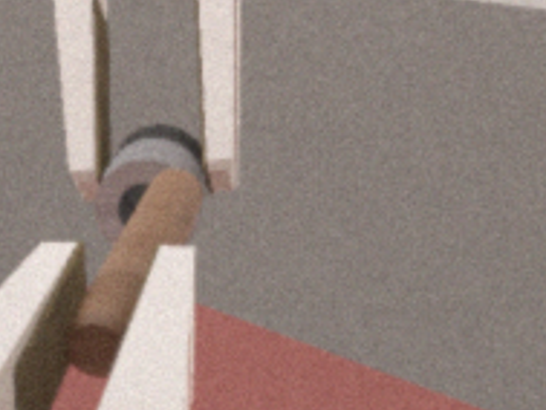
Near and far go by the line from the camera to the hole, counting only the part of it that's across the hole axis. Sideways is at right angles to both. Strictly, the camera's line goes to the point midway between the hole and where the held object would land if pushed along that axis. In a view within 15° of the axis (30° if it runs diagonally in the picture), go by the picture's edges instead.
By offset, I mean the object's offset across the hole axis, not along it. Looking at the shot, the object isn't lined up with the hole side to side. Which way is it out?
Right
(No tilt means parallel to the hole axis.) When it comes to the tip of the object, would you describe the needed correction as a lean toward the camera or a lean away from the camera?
Away
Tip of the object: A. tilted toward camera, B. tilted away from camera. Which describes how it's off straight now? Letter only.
A
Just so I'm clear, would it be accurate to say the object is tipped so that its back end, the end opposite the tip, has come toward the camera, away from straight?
No
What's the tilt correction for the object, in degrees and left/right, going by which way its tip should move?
3° left
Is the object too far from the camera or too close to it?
Too close to the camera, by 6 mm.
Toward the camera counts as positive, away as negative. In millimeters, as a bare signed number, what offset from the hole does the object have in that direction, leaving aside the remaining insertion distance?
6
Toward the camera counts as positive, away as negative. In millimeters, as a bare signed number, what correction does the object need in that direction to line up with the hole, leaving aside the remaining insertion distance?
-6
